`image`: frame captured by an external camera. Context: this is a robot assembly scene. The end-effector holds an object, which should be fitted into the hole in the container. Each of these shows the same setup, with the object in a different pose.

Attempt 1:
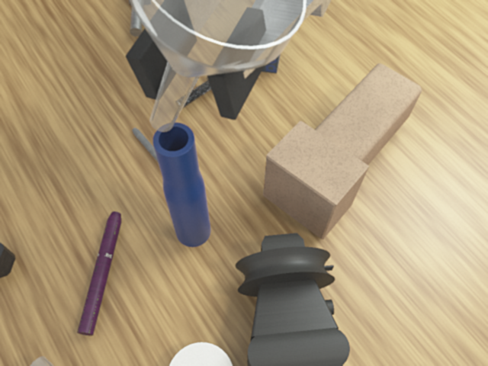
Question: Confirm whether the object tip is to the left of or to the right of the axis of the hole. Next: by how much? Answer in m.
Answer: left, 0.0035 m
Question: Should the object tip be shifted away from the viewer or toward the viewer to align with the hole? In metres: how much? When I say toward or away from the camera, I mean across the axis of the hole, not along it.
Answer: away, 0.0046 m
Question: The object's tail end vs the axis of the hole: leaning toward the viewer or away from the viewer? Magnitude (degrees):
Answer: toward, 9°
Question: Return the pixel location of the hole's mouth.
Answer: (173, 138)

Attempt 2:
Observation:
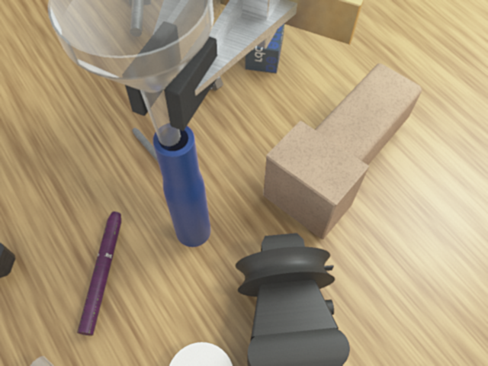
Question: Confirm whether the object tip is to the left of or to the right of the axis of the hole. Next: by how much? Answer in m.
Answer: left, 0.0017 m
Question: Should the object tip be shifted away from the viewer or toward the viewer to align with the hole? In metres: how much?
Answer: toward, 0.0014 m
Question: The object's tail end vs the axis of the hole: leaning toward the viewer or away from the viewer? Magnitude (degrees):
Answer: toward, 1°
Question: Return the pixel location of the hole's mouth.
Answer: (173, 138)

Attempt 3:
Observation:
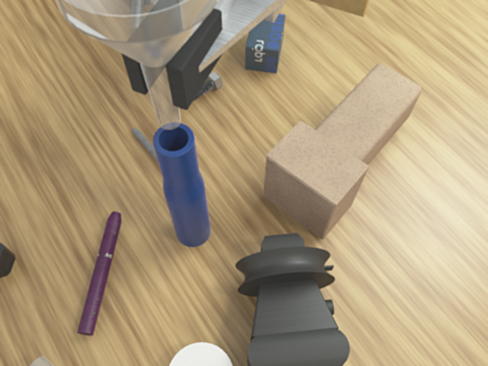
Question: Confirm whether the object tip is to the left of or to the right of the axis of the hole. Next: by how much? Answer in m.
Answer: 0.0000 m
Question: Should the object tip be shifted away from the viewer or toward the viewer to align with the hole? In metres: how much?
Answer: 0.0000 m
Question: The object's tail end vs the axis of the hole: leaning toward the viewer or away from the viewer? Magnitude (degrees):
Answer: 0°
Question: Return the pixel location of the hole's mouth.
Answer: (173, 138)

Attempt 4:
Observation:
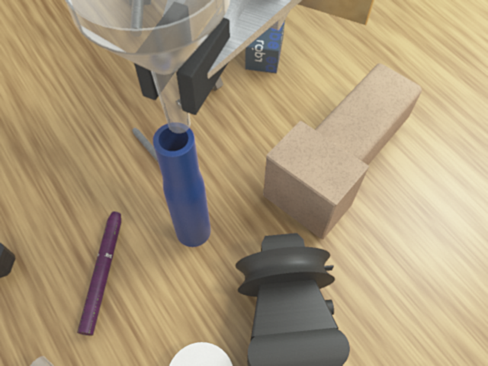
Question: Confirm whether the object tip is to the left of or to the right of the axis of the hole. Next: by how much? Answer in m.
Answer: right, 0.0041 m
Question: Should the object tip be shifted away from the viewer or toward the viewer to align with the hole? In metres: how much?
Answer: toward, 0.0016 m
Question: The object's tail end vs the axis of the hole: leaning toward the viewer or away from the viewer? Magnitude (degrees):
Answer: 0°
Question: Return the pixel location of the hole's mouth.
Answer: (173, 138)

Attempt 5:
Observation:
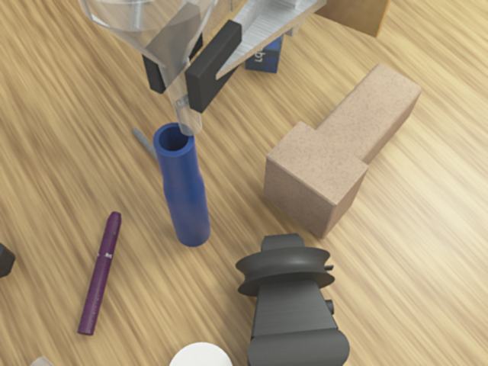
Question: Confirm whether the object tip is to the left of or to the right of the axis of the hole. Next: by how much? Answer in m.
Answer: right, 0.0093 m
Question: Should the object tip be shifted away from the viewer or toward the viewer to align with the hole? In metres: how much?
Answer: toward, 0.0032 m
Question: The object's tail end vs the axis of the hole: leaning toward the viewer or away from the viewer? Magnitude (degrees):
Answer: away, 9°
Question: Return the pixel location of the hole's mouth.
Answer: (173, 138)

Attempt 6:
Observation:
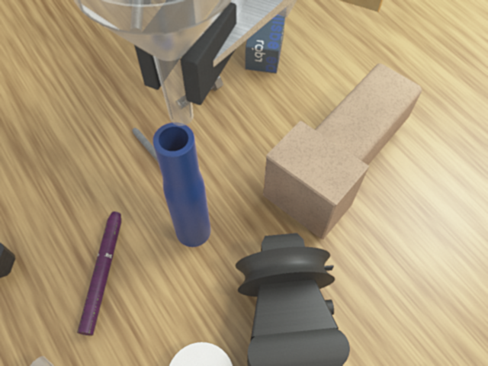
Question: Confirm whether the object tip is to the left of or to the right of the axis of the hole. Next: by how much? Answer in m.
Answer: right, 0.0056 m
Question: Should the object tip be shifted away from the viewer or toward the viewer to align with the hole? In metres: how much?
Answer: away, 0.0023 m
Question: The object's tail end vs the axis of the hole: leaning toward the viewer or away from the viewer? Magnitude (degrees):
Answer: 0°
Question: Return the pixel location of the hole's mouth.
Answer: (173, 138)

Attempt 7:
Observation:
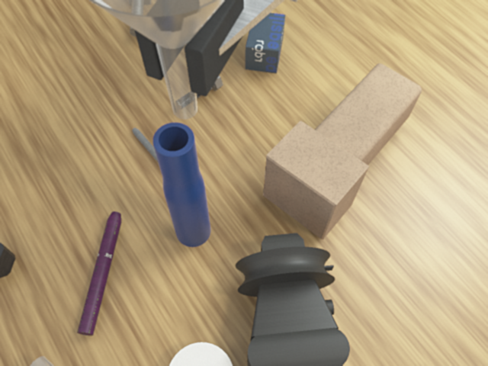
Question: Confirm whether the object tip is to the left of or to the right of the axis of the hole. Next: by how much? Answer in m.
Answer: right, 0.0075 m
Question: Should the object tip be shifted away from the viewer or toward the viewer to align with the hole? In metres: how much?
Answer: away, 0.0069 m
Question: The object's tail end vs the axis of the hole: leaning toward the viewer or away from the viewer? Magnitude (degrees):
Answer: 0°
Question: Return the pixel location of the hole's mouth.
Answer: (173, 138)

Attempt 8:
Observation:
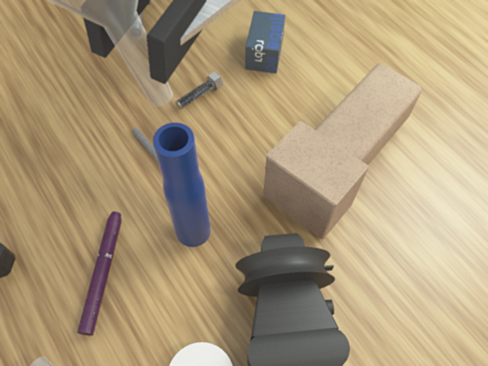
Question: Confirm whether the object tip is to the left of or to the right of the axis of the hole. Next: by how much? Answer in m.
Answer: left, 0.0014 m
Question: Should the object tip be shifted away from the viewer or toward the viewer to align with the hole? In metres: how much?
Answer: toward, 0.0011 m
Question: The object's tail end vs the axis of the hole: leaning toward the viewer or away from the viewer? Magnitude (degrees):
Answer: away, 9°
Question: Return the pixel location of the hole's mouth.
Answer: (173, 138)
